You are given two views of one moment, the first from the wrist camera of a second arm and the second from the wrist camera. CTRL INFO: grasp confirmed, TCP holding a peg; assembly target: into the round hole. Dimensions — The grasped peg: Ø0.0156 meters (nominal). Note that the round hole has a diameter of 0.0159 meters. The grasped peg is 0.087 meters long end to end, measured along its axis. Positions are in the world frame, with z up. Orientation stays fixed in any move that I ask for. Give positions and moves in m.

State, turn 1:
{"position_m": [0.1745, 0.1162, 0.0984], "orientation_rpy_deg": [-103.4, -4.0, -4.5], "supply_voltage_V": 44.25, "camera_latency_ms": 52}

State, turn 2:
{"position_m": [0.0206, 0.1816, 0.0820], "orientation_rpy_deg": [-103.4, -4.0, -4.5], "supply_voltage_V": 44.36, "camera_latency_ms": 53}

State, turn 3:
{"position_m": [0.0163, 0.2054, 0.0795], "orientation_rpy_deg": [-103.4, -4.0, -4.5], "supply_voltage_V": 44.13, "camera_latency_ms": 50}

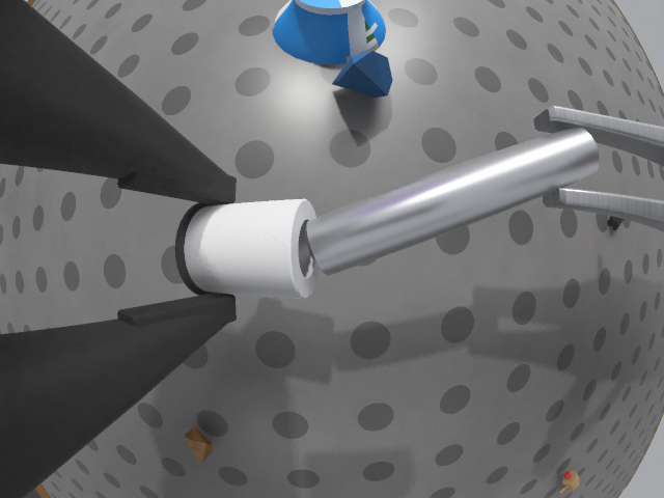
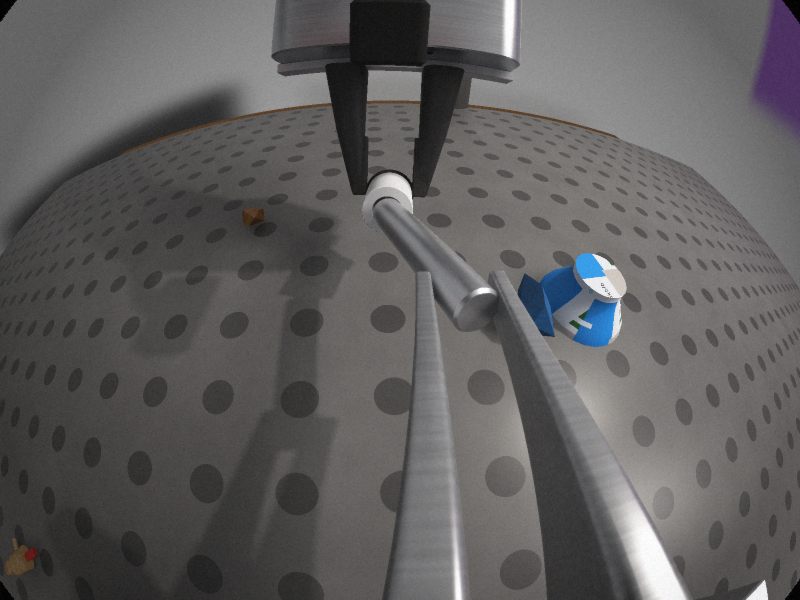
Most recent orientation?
[-103.4, -4.0, -4.5]

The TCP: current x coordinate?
0.0163 m

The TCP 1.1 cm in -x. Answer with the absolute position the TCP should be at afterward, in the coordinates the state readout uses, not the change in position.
[0.0053, 0.2054, 0.0795]

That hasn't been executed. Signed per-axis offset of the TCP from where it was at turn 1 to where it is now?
[-0.1582, 0.0892, -0.0189]
